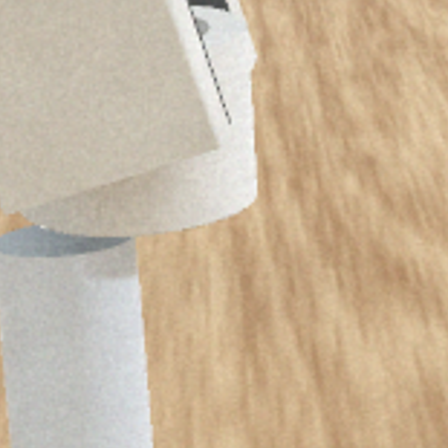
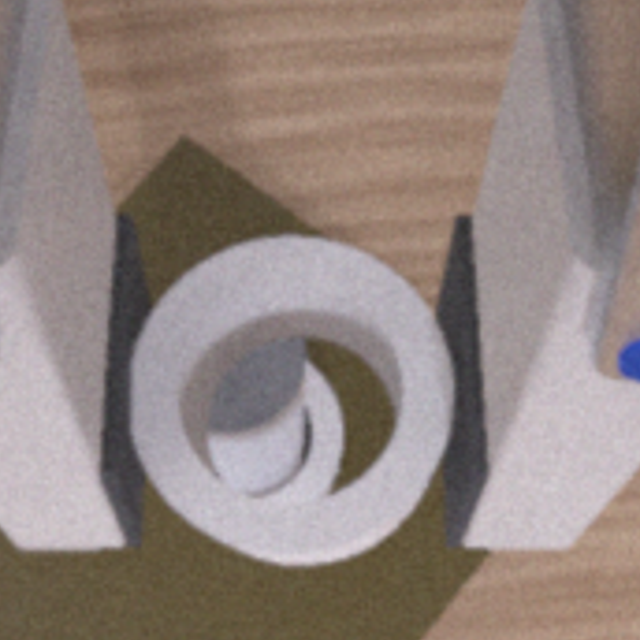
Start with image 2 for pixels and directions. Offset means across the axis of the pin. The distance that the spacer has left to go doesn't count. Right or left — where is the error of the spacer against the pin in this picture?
Right
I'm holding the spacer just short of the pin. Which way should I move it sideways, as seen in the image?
Left.
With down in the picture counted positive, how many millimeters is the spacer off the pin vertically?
7 mm
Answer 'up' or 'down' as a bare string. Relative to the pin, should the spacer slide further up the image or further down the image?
up
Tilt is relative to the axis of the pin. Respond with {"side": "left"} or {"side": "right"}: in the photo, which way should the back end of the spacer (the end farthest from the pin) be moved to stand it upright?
{"side": "right"}
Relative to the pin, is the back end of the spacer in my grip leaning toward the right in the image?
No
